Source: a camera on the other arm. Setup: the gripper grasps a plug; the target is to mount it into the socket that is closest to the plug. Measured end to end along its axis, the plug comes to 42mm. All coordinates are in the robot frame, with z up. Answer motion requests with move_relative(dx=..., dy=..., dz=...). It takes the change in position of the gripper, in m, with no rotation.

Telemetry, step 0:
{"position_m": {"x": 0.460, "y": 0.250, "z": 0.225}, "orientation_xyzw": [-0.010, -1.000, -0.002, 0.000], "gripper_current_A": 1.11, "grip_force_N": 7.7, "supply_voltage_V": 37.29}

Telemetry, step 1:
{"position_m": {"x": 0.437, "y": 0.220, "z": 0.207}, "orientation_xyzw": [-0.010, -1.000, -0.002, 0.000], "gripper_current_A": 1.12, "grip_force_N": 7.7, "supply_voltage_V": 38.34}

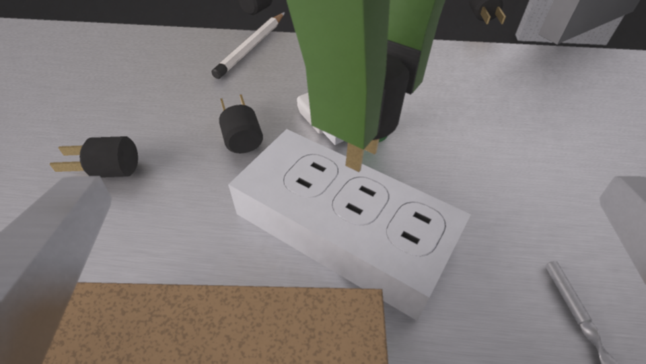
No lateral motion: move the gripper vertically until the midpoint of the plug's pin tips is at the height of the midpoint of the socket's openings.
move_relative(dx=0.000, dy=0.000, dz=-0.034)
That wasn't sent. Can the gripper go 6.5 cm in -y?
move_relative(dx=0.000, dy=-0.065, dz=0.000)
